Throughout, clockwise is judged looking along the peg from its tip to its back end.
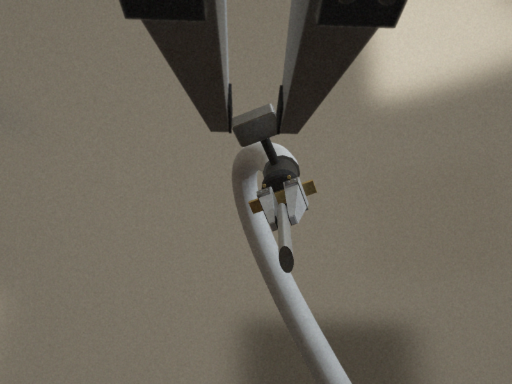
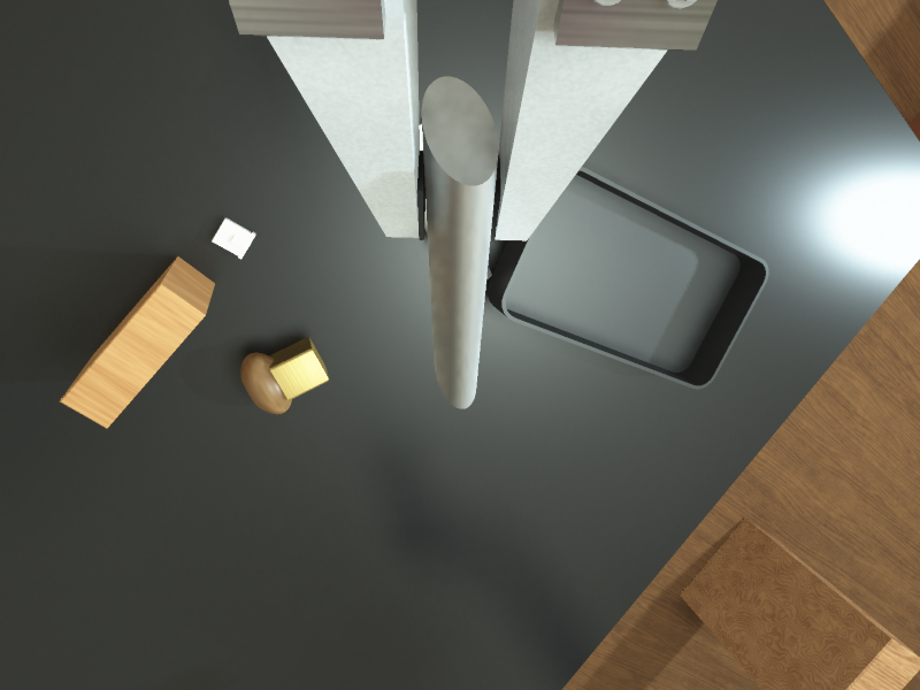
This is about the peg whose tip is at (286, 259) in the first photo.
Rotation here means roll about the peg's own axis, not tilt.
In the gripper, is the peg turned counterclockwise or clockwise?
clockwise

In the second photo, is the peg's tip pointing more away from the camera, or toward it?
away
